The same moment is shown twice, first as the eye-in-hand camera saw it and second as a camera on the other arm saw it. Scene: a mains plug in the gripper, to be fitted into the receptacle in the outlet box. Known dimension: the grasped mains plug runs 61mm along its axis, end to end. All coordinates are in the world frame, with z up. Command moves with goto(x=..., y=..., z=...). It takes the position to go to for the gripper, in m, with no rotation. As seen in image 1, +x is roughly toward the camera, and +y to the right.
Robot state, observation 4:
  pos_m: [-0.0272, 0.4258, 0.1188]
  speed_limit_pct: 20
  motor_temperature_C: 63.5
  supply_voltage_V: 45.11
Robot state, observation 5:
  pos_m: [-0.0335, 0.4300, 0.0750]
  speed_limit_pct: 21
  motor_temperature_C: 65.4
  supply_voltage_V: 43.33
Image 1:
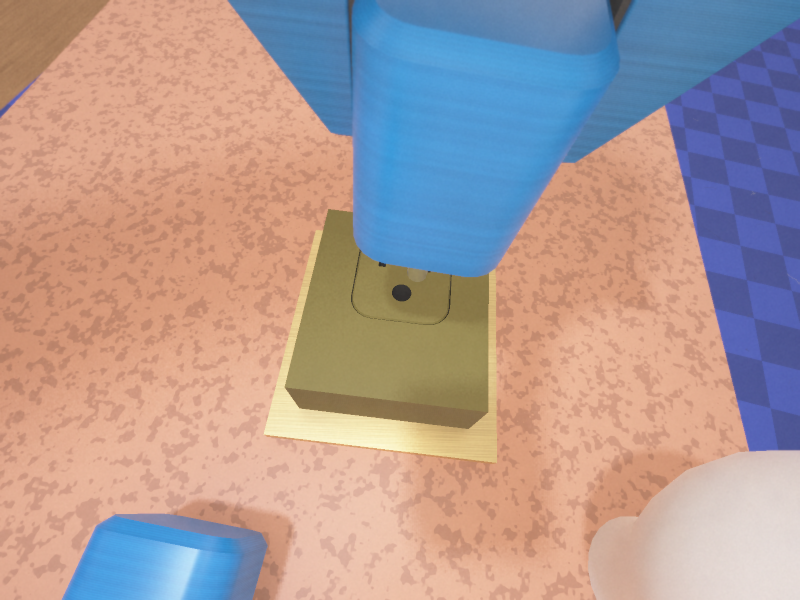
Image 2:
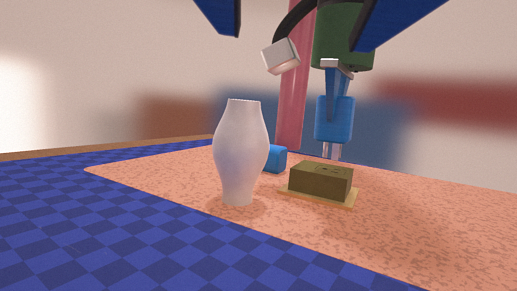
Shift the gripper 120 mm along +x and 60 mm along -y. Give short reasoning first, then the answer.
Now at [-0.0335, 0.4300, 0.0750]
Move by [0.1200, -0.0600, 0.0000]
x: -0.0335 + 0.1200 = 0.0865
y: 0.4300 - 0.0600 = 0.3700
z: 0.0750 + 0.0000 = 0.0750
Answer: goto(x=0.0865, y=0.3700, z=0.0750)
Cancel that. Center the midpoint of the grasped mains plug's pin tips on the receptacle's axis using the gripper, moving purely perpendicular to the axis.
goto(x=-0.0346, y=0.4269, z=0.0750)
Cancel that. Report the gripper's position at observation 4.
[-0.0272, 0.4258, 0.1188]
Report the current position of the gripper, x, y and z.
[-0.0335, 0.4300, 0.0750]
